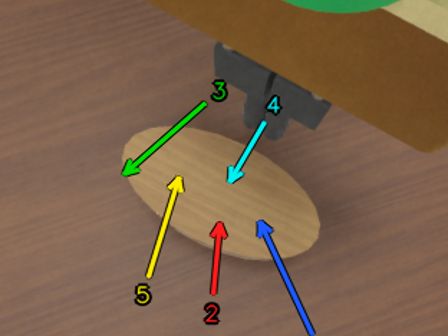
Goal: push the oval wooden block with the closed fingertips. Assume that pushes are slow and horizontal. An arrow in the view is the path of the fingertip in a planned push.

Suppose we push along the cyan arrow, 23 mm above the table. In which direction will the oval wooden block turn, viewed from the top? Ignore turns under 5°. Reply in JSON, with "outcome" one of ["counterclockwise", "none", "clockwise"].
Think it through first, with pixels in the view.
The push goes from (263, 123) to (230, 180).
In the view, it goes mostly down.
The center of mass is at (220, 197).
The push's line passes through the center of mass.
Pushing down, through the center of mass, slides it with almost no turn.
Answer: {"outcome": "none"}
